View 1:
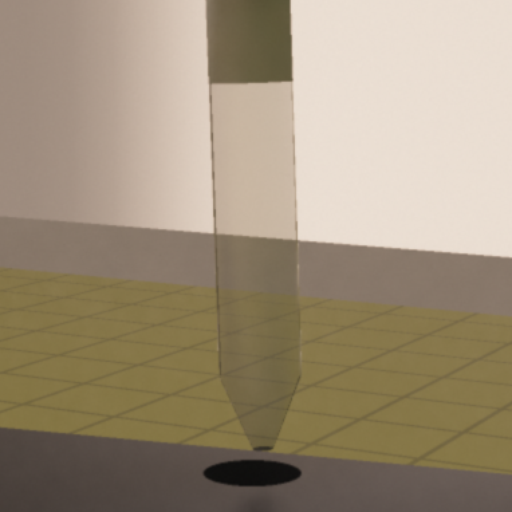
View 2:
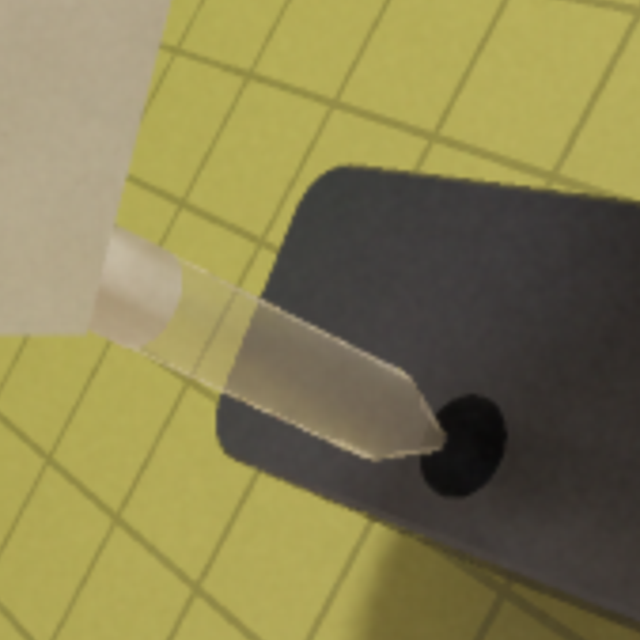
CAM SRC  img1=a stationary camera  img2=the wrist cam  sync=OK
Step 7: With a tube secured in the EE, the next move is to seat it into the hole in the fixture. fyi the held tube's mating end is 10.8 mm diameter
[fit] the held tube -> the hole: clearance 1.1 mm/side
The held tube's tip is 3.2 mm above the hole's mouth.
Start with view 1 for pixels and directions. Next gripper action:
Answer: Swing the tube's rear end 2° right, pivoting on its tip. Shift the tube 1.4 mm left. Then guide it straight in.
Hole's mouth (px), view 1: (252, 472)
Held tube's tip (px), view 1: (263, 448)
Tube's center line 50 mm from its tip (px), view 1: (250, 67)
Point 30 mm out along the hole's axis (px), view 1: (254, 246)
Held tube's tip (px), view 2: (435, 440)
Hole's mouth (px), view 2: (462, 446)
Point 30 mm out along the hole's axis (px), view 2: (285, 359)
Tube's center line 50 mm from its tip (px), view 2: (131, 291)
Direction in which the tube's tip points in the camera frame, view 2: [0.76, 0.39, 0.53]
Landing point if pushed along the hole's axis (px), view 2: (453, 448)
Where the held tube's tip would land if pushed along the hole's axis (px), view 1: (262, 472)
